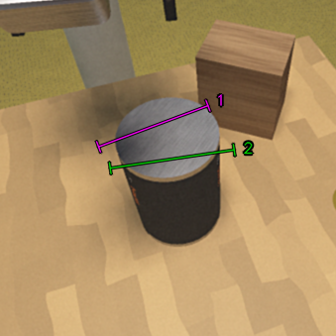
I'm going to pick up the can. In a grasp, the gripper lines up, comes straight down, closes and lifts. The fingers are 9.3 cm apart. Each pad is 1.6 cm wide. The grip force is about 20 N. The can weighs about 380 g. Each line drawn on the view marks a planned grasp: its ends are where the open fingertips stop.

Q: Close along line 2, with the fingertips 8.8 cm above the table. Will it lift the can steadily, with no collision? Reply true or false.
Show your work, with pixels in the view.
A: Open fingertips: (110, 168) and (234, 149)
Way in: clear.
The fingers overlap it by 2.2 cm from their tips.
Width at the pads: 7.3 cm
Once gripped, the pads press on it head-on.
Weight: about 380 g
Center of mass: (175, 176), 0.6 cm horizontally from the middle of where it's gripped
The pads can hold that.
Answer: true
